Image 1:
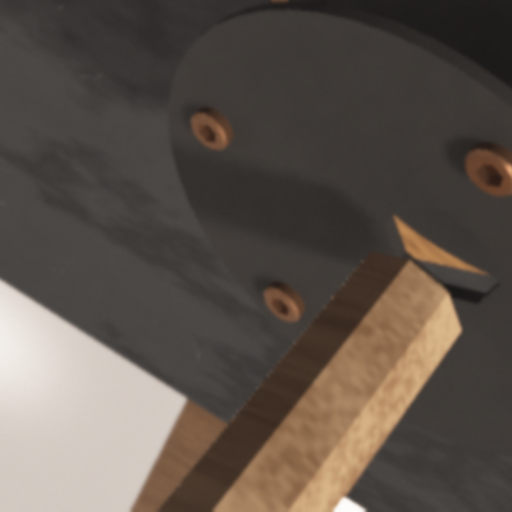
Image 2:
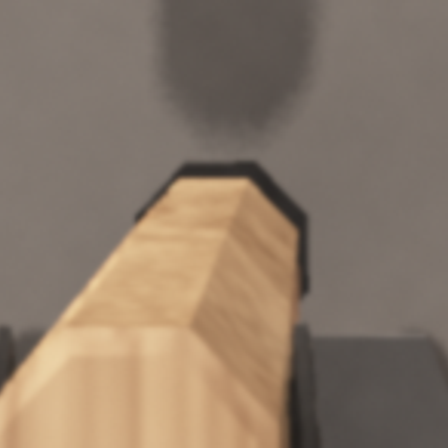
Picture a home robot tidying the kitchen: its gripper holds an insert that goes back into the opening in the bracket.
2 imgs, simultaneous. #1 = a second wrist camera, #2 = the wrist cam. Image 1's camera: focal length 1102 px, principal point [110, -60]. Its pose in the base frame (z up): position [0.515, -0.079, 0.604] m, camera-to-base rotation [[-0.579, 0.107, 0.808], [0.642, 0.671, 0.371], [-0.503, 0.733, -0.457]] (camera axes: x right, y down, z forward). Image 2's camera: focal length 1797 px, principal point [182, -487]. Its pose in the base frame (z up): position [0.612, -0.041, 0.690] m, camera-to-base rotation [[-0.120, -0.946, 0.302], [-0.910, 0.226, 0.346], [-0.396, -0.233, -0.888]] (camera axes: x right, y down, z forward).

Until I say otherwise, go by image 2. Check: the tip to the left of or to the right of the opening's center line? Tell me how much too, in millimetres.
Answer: 0.1 mm left
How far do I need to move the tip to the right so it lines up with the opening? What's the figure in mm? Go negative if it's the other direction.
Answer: 0.1
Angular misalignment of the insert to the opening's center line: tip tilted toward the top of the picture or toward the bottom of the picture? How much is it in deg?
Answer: 0 deg
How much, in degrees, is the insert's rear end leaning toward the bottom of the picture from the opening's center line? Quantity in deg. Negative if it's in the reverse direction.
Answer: 0
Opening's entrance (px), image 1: [440, 253]
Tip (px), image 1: [410, 294]
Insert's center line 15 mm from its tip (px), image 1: [337, 390]
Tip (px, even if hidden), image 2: [215, 267]
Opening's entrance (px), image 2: [221, 253]
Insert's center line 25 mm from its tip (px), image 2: [191, 327]
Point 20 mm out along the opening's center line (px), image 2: [204, 295]
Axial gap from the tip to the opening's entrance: 6.9 mm
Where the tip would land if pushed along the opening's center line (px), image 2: [221, 254]
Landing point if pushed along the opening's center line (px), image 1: [440, 254]
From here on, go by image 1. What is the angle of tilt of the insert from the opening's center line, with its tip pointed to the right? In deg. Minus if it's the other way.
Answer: 0
